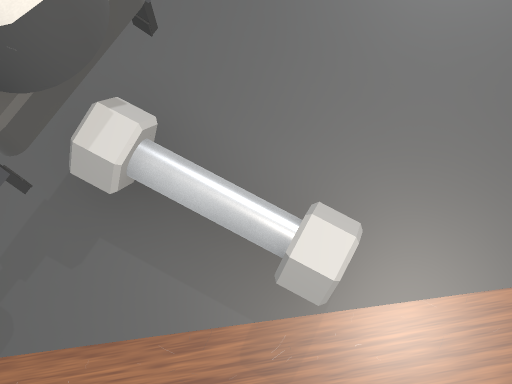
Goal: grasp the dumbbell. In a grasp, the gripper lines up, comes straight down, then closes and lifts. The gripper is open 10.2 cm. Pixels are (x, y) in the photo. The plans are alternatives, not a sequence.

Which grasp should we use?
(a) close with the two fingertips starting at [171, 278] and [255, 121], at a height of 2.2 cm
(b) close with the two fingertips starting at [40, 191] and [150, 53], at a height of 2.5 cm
(a)
